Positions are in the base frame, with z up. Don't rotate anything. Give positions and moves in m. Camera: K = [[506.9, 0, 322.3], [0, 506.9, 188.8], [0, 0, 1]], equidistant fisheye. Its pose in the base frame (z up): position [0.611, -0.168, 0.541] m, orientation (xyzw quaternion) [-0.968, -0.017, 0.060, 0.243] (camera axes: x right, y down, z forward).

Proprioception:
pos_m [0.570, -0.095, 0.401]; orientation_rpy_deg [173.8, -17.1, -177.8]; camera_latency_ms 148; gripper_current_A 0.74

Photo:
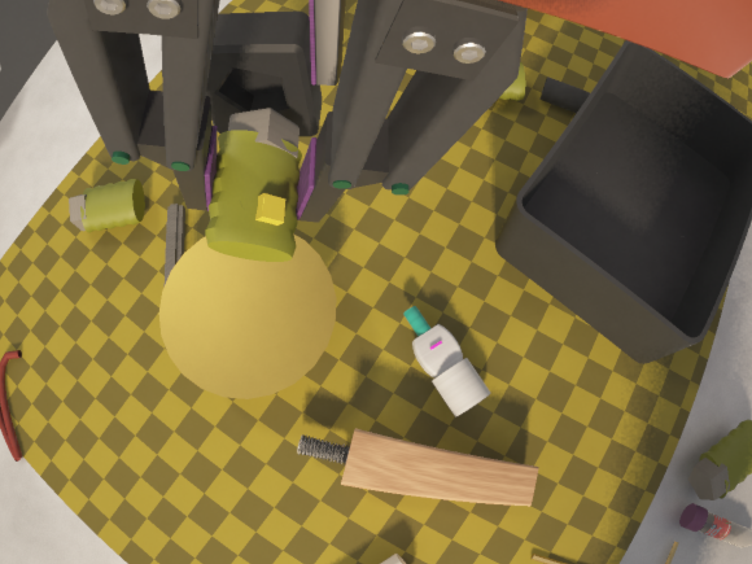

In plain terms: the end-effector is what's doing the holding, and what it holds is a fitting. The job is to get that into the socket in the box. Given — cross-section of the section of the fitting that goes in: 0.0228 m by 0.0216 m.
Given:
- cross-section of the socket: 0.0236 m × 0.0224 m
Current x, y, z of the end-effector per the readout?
[0.570, -0.095, 0.401]
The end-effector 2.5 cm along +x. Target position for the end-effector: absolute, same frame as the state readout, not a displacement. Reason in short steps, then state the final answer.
Now at [0.570, -0.095, 0.401]
Move by [0.025, 0.000, 0.000]
x: 0.570 + 0.025 = 0.595
y: -0.095 + 0.000 = -0.095
z: 0.401 + 0.000 = 0.401
So: [0.595, -0.095, 0.401]
